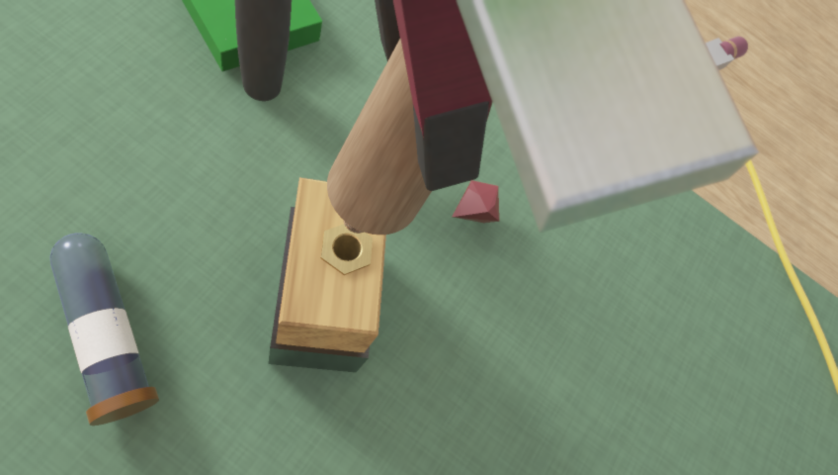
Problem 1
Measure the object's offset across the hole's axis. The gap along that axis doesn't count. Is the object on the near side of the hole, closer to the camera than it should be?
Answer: No
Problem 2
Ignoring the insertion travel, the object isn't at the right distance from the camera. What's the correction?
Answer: Bring it closer to the camera.
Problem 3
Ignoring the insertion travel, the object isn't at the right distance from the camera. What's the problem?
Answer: It's too far from the camera.
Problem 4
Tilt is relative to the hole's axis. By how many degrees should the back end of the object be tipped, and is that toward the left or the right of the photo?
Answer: 5°, toward the left.
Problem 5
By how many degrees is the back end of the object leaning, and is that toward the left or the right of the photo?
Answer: 5°, toward the right.
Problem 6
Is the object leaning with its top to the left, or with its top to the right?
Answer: Top to the right
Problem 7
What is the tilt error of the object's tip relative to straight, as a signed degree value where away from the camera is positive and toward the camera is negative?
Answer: -4°
